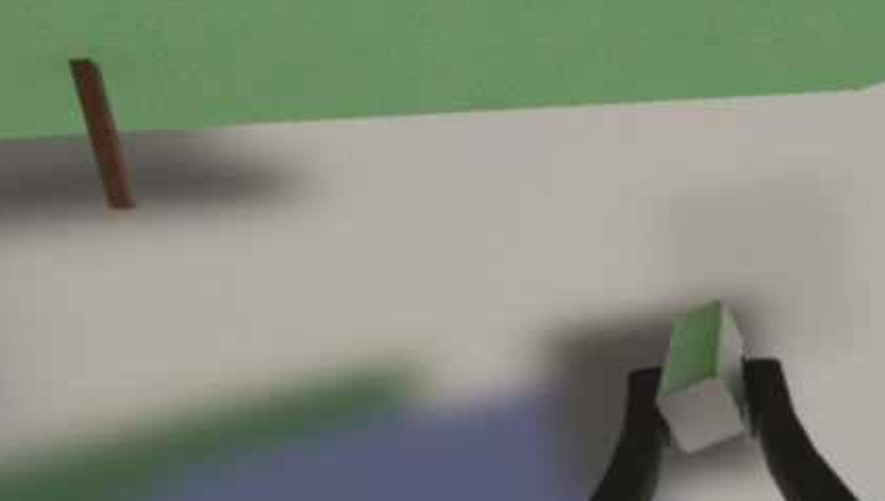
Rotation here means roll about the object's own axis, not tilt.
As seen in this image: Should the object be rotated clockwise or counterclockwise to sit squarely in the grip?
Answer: clockwise

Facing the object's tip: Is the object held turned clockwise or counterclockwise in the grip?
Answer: clockwise

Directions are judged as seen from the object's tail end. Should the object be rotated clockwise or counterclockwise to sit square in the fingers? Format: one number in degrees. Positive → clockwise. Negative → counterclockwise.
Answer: 22

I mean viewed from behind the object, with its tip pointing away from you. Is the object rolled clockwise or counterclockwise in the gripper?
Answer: counterclockwise
